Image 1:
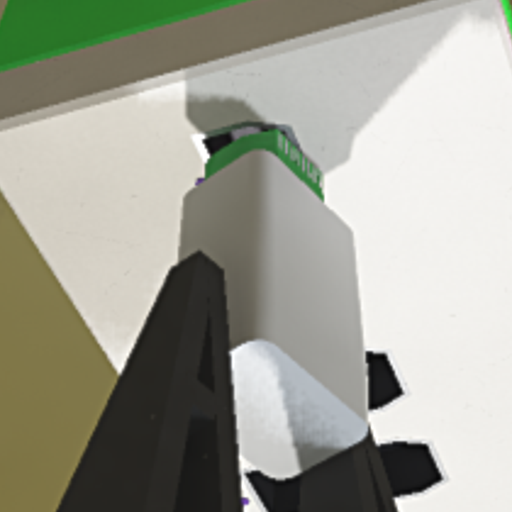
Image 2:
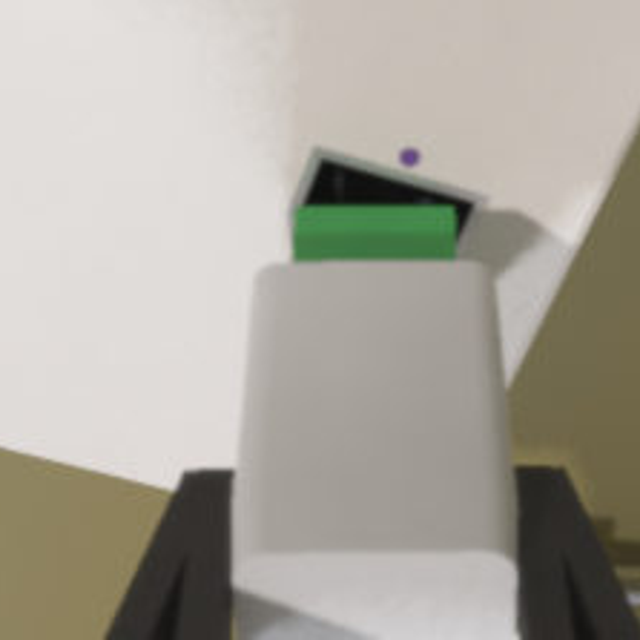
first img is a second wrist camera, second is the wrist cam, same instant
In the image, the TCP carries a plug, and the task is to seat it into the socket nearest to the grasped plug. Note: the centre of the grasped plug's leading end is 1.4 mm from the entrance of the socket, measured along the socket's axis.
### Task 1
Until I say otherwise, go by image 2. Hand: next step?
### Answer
Swing the plug's tail end 3° towards the camera, pivoting on its tip. Turn it 19° clockwise, as seen from its tail end. Move the plug 1.7 mm towards the camera. Then push it straight in.
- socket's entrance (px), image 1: [258, 167]
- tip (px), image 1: [269, 170]
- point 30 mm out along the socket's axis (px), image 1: [250, 330]
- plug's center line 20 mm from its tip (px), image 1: [269, 270]
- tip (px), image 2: [374, 251]
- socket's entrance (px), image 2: [378, 228]
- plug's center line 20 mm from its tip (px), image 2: [374, 404]
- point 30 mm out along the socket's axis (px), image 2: [376, 453]
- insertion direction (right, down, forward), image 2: [-0.01, -0.47, 0.88]
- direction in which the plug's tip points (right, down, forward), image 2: [-0.02, -0.51, 0.86]
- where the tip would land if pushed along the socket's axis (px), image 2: [374, 243]
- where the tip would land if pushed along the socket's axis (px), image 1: [269, 163]

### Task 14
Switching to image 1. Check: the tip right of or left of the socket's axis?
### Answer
right

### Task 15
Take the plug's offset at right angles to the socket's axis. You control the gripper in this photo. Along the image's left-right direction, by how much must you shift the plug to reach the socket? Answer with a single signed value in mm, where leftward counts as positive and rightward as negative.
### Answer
+1.5 mm
